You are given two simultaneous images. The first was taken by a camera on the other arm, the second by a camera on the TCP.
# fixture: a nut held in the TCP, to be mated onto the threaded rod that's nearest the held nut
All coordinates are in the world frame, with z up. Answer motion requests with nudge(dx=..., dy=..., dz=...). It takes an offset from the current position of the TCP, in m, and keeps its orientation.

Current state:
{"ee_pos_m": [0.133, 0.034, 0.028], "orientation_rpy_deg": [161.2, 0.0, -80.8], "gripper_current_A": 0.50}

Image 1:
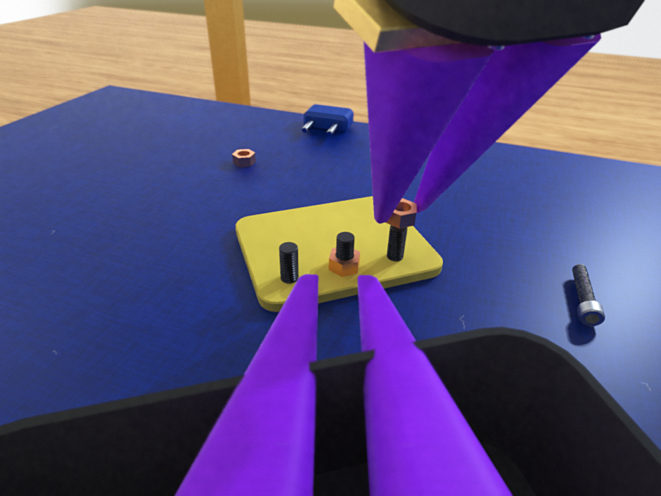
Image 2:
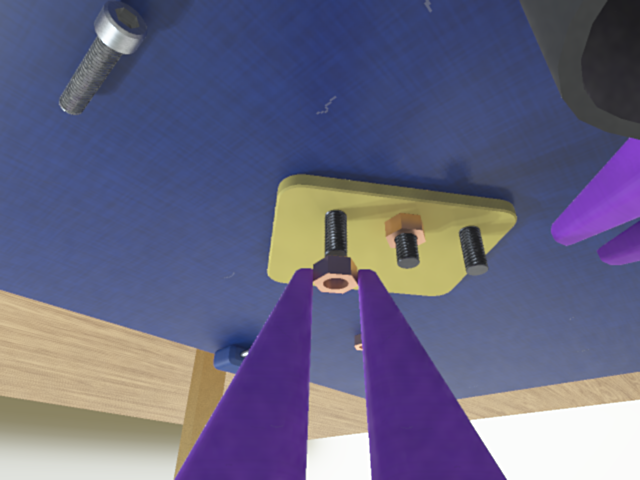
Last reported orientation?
[161.2, 0.0, -80.8]

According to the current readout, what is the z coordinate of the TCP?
0.028 m

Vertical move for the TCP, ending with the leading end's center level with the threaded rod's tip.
nudge(dx=0.000, dy=0.000, dz=-0.003)
